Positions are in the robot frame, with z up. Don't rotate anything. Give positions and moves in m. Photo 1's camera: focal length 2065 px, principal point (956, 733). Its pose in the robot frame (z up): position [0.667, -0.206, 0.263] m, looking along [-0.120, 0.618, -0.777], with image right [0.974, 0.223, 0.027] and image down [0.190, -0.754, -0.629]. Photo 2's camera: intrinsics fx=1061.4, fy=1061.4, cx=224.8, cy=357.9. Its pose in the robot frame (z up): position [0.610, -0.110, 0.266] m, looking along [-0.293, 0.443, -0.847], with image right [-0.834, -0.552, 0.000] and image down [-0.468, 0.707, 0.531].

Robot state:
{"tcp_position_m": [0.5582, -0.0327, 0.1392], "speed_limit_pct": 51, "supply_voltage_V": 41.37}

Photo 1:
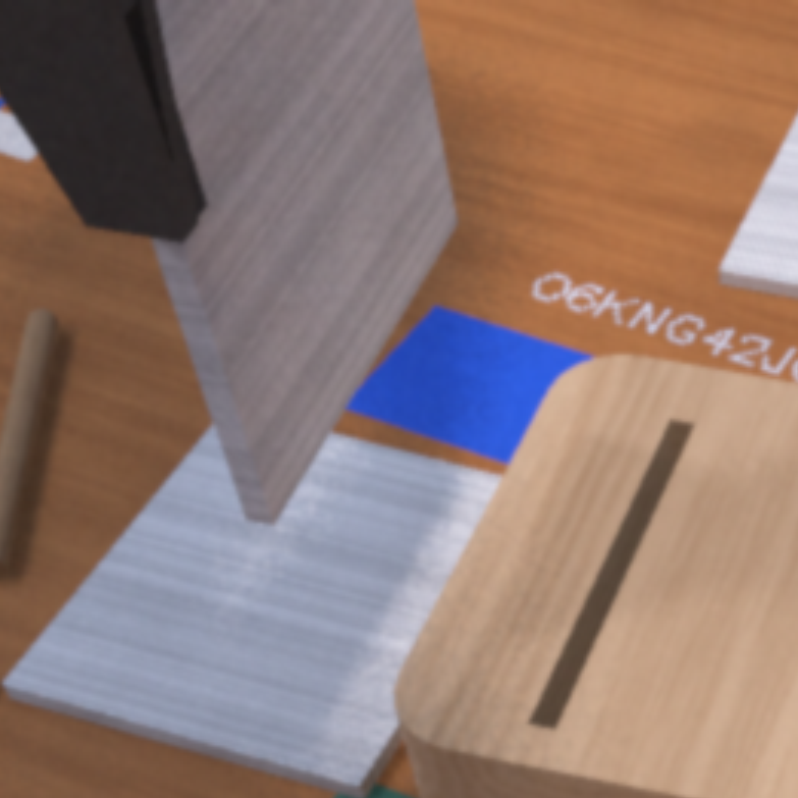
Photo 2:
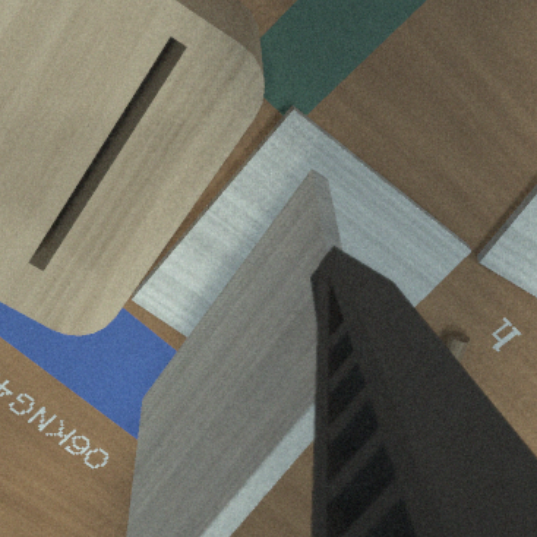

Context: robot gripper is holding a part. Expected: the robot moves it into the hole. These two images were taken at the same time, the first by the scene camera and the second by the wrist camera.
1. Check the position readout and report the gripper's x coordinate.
0.5582 m

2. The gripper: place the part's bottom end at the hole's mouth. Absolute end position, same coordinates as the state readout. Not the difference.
[0.5870, -0.0306, 0.1093]
